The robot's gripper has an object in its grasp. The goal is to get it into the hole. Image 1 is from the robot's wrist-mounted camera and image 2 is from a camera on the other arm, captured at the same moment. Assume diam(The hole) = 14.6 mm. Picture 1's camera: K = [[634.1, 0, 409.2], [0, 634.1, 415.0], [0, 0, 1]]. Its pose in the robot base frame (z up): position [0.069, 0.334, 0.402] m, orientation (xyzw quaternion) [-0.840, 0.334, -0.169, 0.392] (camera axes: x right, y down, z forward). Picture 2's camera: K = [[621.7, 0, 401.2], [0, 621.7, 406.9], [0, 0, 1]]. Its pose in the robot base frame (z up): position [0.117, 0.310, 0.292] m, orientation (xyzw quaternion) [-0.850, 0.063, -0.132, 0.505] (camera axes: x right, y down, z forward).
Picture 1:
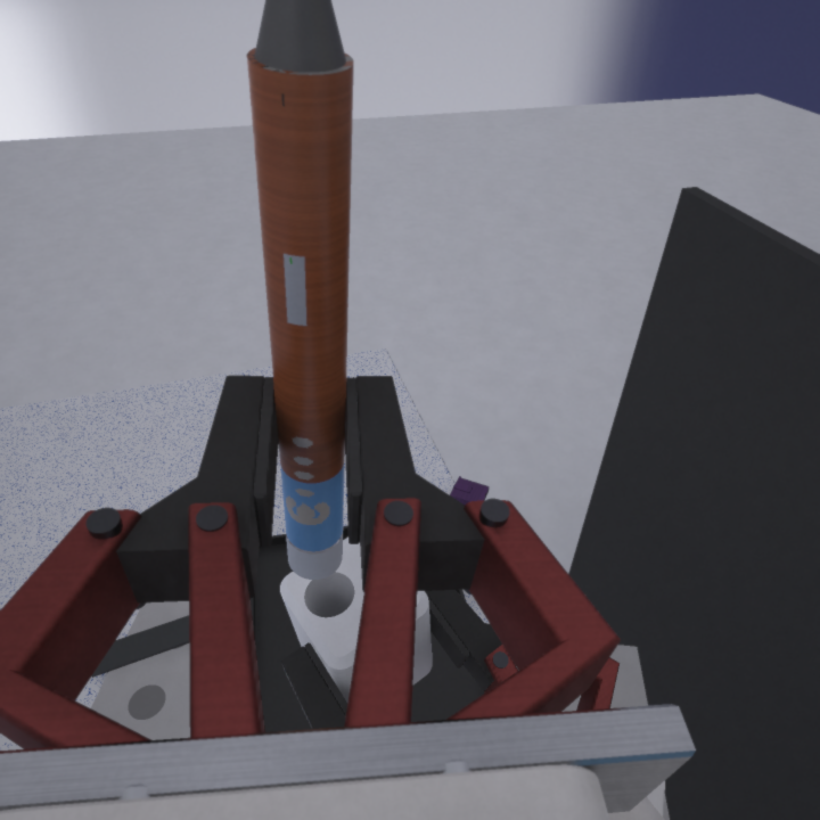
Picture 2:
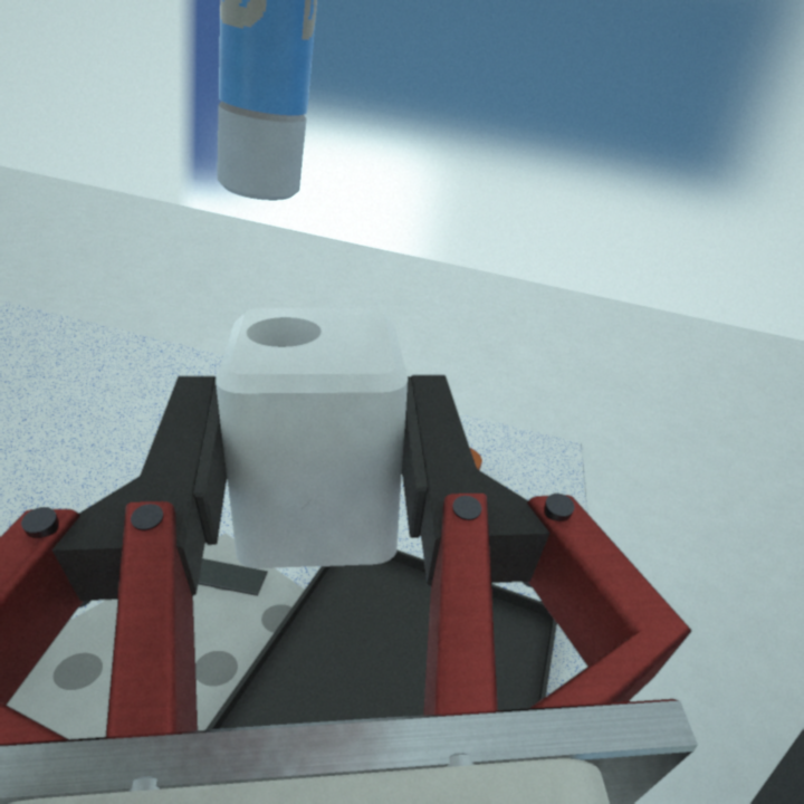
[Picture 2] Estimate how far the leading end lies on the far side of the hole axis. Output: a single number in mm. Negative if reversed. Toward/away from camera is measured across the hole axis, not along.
-4.8
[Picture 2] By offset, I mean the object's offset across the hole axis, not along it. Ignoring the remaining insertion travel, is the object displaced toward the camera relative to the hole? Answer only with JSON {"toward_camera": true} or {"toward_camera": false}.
{"toward_camera": true}
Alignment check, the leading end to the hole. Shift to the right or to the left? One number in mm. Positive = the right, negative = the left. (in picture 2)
3.0
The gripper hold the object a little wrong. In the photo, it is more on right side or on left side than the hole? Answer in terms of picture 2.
Left side
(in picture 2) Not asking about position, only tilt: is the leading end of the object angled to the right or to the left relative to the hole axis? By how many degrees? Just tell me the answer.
7° left
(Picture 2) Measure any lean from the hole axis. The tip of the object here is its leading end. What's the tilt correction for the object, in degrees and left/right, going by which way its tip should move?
7° right
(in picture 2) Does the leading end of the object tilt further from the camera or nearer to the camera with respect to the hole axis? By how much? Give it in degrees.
4° further
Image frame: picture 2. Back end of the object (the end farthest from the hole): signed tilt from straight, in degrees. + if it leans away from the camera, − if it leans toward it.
-4°
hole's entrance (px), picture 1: (329, 594)
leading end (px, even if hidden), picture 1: (315, 558)
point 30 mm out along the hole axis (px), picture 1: (312, 534)
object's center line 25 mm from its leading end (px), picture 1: (313, 495)
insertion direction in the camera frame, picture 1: [0.05, 0.70, 0.71]
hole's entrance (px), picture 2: (284, 331)
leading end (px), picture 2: (259, 189)
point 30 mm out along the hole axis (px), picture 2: (276, 171)
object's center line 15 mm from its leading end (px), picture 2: (264, 91)
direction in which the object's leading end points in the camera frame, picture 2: [-0.18, 0.82, 0.54]
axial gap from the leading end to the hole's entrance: 27.8 mm
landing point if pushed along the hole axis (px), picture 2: (268, 342)
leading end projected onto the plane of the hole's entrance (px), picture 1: (330, 611)
